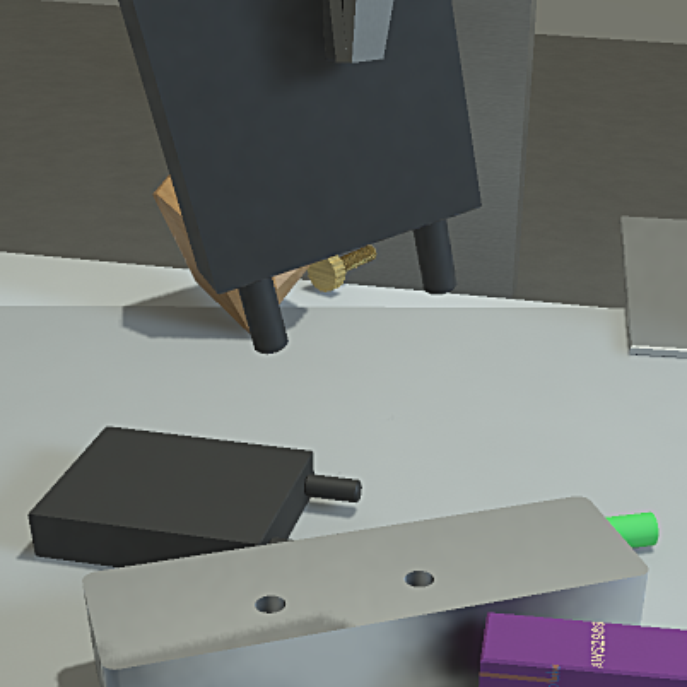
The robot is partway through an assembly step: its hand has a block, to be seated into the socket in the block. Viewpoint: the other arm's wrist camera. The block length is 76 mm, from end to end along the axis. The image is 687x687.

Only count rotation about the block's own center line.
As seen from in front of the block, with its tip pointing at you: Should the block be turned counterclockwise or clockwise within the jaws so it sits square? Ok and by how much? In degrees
clockwise, 28°

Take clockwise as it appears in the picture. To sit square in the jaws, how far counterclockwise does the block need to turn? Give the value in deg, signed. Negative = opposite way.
28

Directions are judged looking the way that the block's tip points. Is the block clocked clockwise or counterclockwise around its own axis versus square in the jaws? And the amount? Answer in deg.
clockwise, 28°
